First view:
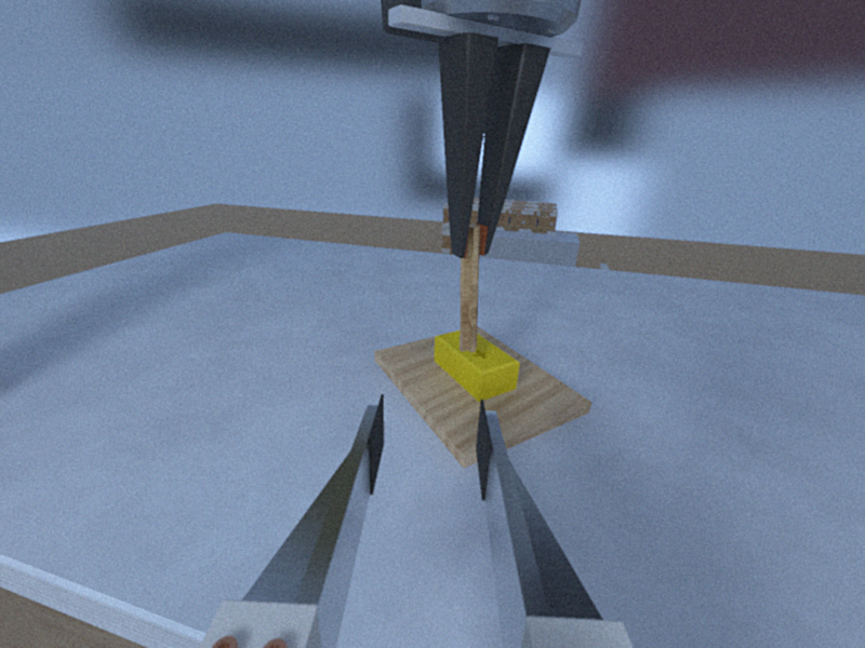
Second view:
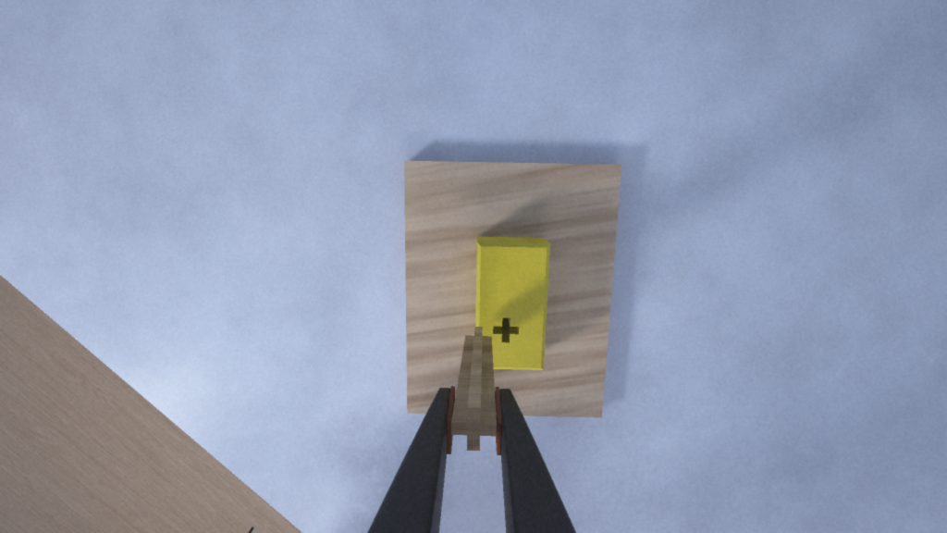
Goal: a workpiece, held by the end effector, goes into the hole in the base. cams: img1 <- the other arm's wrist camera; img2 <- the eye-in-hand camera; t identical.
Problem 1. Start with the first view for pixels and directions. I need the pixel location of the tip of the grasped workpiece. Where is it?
(468, 348)

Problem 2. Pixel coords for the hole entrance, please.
(481, 354)

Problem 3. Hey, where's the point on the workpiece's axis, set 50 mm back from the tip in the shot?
(469, 279)

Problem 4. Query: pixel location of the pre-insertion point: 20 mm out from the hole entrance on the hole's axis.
(483, 329)

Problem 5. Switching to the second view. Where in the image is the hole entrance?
(506, 330)

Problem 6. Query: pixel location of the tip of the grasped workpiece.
(478, 339)

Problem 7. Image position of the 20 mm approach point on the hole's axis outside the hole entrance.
(508, 345)

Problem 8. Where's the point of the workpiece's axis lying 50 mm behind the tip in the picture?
(476, 381)

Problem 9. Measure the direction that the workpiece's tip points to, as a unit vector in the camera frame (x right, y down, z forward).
[0.03, -0.12, 0.99]

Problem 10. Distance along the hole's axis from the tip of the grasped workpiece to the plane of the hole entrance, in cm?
0.9 cm

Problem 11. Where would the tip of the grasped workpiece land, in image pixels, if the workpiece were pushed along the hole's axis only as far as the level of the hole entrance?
(478, 333)

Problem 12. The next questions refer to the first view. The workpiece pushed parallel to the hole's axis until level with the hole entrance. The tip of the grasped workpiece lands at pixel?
(467, 359)

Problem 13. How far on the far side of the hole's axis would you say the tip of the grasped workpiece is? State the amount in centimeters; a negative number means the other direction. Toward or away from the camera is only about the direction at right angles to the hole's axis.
-0.9

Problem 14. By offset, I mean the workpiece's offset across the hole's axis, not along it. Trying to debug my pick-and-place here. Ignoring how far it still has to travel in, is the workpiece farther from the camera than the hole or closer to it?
Closer

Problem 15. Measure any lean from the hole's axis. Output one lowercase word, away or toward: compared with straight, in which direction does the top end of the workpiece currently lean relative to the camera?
away

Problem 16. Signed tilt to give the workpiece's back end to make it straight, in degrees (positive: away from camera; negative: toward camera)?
-3°

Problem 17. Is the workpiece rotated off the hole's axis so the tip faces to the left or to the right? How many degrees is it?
right, 3 degrees

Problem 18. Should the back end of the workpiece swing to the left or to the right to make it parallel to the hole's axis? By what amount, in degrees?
right, 3 degrees

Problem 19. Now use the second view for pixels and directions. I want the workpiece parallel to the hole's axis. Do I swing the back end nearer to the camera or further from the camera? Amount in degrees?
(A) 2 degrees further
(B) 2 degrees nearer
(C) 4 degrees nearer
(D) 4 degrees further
D
